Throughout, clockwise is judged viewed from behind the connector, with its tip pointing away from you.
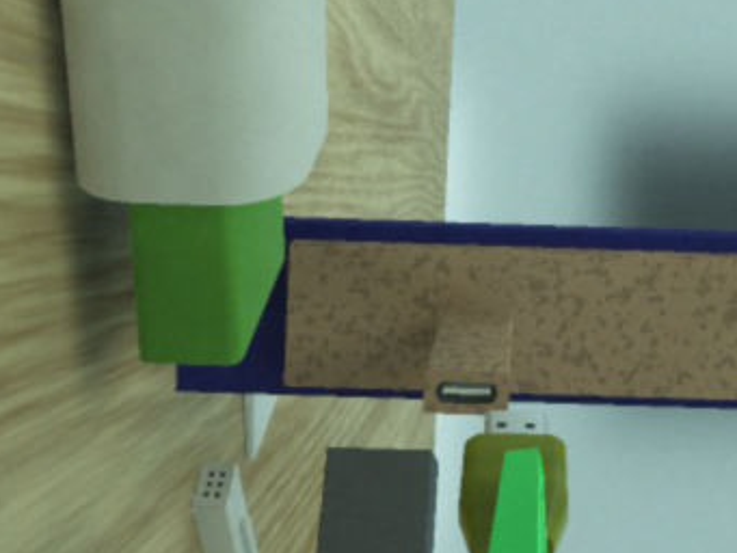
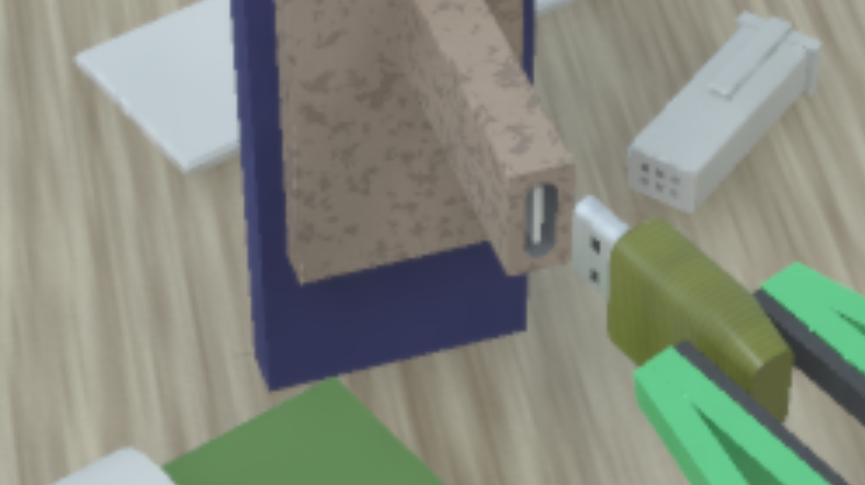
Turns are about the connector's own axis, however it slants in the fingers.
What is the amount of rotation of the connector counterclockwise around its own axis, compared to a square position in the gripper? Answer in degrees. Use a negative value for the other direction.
-8
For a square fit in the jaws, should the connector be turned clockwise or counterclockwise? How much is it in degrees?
8° counterclockwise
